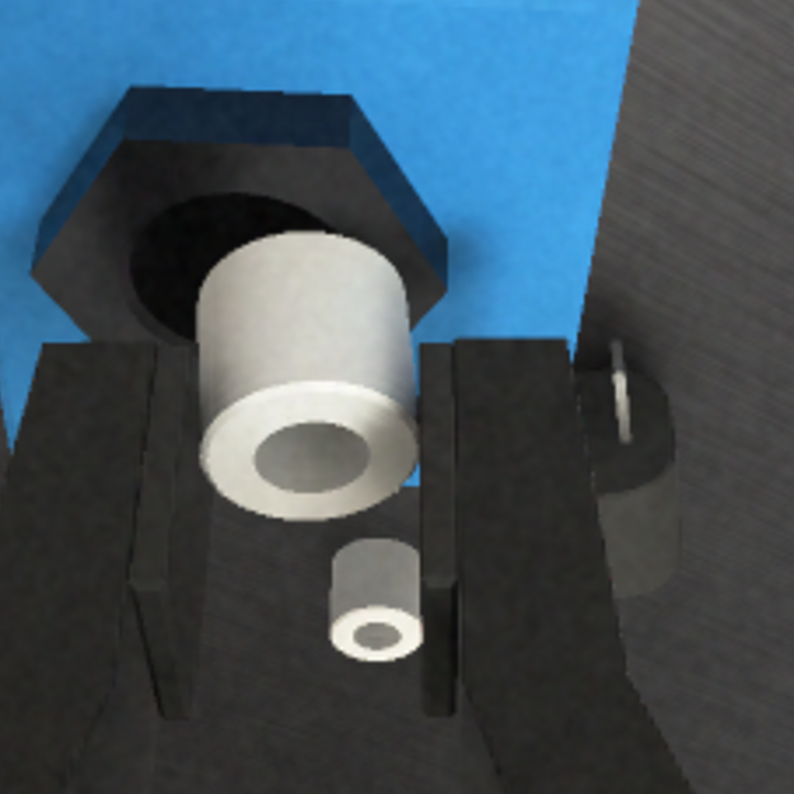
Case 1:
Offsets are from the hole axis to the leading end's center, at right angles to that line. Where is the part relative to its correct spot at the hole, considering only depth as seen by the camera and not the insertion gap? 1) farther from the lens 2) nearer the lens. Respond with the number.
1

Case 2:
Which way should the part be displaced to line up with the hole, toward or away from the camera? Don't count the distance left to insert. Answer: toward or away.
toward

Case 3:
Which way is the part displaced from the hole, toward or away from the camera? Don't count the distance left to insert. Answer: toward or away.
away

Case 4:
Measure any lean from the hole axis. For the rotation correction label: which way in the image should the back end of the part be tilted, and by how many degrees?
Left, 5°

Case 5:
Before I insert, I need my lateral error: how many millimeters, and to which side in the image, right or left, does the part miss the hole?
4.7 mm, right

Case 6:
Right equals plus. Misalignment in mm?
4.7 mm
